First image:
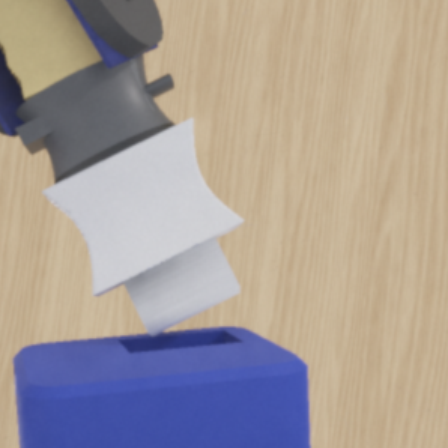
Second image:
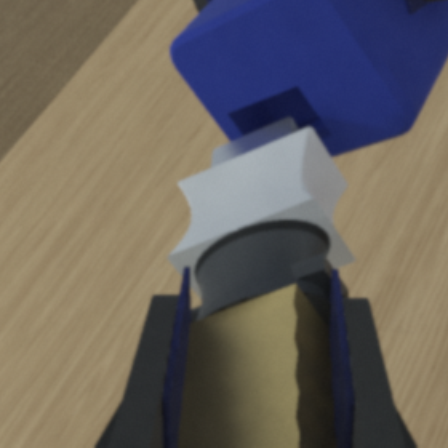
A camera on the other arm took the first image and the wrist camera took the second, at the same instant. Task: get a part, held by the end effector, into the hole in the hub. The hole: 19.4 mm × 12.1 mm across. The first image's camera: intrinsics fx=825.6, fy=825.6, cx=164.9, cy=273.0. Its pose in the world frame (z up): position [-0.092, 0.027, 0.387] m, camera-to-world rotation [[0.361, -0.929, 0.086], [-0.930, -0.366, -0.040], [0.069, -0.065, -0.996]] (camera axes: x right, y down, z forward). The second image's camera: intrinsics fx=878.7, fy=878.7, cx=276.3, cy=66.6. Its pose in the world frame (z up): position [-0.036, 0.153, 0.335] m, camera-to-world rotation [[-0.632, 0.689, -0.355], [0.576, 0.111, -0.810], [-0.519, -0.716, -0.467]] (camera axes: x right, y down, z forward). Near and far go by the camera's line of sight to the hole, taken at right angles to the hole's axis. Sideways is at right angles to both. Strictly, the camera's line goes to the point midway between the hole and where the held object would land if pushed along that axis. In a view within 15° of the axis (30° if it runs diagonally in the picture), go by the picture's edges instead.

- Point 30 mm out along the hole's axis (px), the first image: (170, 163)

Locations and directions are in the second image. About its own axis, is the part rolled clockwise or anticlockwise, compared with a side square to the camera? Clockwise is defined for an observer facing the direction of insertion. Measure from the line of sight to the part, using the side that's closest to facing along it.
Anticlockwise

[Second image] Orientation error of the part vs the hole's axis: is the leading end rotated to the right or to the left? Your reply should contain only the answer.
Left

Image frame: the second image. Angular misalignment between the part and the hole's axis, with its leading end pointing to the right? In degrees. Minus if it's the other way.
-20
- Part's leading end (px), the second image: (263, 149)
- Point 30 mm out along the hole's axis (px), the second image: (206, 226)
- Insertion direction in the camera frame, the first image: [0.05, 0.99, 0.11]
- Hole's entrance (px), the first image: (179, 341)
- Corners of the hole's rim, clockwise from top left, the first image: (117, 340), (223, 330), (244, 342), (129, 353)

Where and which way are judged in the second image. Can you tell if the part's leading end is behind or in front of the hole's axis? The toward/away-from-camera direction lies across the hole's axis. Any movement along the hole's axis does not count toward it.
Behind

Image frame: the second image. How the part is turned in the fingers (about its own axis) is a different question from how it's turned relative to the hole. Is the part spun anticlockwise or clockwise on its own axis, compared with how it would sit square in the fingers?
Anticlockwise
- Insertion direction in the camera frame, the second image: [0.41, -0.54, 0.73]
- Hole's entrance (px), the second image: (278, 124)
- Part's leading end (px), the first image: (194, 314)

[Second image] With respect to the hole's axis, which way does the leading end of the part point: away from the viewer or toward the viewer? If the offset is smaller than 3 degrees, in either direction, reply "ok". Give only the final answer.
Away

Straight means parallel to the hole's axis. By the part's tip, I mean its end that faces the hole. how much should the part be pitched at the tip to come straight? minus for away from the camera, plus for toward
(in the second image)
+14°
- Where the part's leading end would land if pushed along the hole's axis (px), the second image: (272, 137)
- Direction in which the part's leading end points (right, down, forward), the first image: [0.45, 0.90, -0.02]
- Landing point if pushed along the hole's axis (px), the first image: (195, 336)

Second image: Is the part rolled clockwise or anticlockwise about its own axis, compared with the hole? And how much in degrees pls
9 degrees clockwise

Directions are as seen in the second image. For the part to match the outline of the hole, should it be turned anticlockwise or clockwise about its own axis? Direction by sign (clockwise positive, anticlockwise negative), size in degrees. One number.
-9
